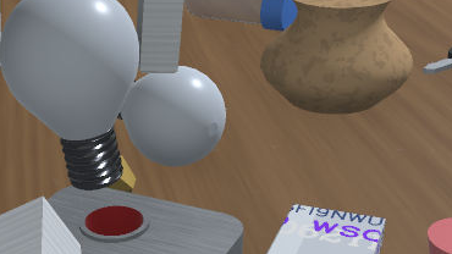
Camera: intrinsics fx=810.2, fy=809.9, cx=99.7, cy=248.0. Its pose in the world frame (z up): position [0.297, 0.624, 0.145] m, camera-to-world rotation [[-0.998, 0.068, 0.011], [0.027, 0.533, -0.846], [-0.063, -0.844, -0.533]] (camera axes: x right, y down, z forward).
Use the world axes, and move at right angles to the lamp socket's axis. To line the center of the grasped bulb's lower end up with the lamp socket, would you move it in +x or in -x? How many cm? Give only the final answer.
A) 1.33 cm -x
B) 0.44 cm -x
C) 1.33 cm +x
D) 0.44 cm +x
B

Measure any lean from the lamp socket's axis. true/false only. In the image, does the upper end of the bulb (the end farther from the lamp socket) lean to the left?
true

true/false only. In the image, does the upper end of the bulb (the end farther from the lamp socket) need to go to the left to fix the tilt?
false

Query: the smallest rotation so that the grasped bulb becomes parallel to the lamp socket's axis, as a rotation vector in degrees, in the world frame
[1, -7, 0]

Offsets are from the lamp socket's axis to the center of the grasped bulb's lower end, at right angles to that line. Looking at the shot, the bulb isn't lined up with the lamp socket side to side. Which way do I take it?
Right

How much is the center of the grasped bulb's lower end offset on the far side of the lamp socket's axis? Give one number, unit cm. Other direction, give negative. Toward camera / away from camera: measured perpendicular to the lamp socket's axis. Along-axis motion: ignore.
+0.96

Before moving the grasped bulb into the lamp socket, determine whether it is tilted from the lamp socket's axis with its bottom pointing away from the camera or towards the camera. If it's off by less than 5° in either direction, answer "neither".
neither

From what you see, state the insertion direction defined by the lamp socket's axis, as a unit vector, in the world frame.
[0.00, 0.00, -1.00]
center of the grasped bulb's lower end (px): (96, 177)
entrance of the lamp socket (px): (114, 220)
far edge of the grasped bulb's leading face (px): (96, 165)
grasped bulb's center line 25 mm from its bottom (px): (80, 101)
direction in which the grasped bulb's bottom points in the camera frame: [0.19, 0.82, 0.54]
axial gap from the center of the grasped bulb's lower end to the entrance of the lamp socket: 0.99 cm
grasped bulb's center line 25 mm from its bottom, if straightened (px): (91, 99)
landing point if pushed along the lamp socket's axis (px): (98, 205)
